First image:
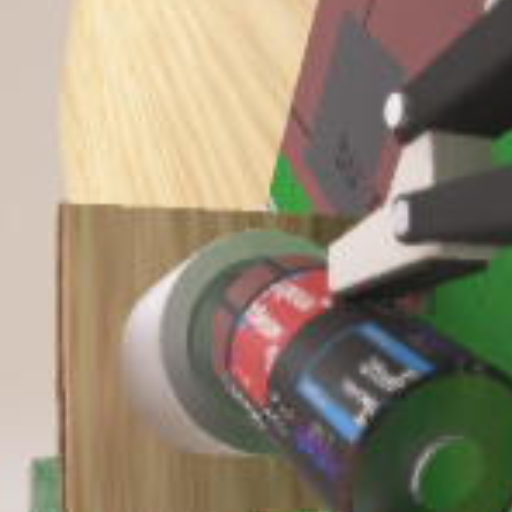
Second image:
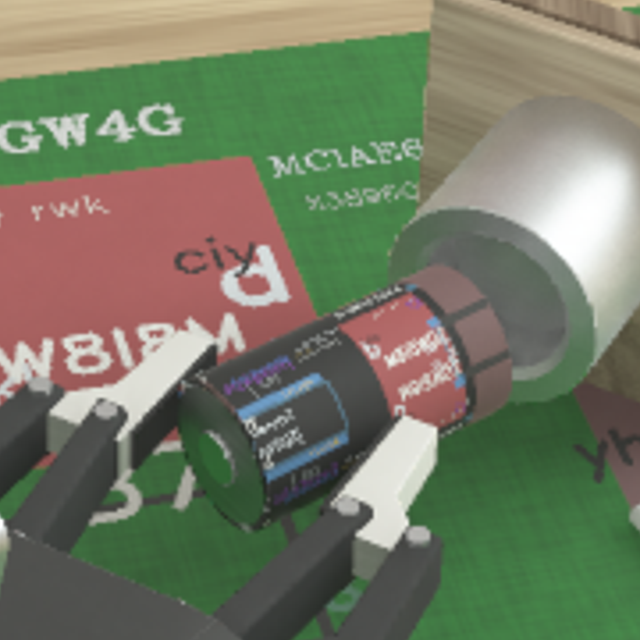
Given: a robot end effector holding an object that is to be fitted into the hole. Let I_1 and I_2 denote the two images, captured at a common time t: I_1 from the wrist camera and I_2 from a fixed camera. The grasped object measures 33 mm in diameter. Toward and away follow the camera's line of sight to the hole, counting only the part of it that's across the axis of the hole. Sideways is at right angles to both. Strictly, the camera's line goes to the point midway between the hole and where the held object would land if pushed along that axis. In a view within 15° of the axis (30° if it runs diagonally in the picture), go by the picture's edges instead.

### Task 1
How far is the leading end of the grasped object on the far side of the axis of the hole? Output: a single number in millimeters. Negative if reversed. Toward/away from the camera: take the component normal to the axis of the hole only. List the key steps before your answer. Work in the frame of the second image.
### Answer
The second image: tip at (464, 337), hole at (490, 307)
The first image: tip at (288, 333), hole at (271, 341)
Let g be the gap along the axis, d the offset away from the second image's camera, and s the offset to the right in the second image
s ≈ -0.1 mm
In the second image it looks 8.3 mm out along the axis: 0.7 g + 0.71 d = 8.3
In the first image it looks -0.6 mm across the axis (down is positive): 0.67 d - 0.74 s = -0.6
Solving: g = 12.9 mm, d = -1.0 mm
So: -1.0

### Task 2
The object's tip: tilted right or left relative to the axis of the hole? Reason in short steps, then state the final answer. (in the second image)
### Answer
Tip at (464, 337)
50 mm back along its center line: (266, 433)
If it were straight, that would be at (349, 478)
The difference has a component of 93.4 px left
At about 5.07 px/mm, that's 93.4 / 5.07 = 18.4 mm
Its rear end leans asin(18.4 / 50) = 22° that way, so its tip points right
So: Right
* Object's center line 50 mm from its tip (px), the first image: (408, 438)
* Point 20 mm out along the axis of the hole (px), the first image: (306, 331)
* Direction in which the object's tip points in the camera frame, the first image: [-0.35, -0.33, 0.88]
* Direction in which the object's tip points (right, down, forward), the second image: [0.77, -0.35, 0.53]
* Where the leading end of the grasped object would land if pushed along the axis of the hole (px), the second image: (492, 303)
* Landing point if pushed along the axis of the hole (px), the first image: (266, 340)

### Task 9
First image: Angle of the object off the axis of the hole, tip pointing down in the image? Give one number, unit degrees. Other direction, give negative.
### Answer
-25

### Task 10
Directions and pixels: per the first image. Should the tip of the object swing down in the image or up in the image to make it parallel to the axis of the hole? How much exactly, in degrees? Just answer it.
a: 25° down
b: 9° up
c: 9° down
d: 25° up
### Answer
a
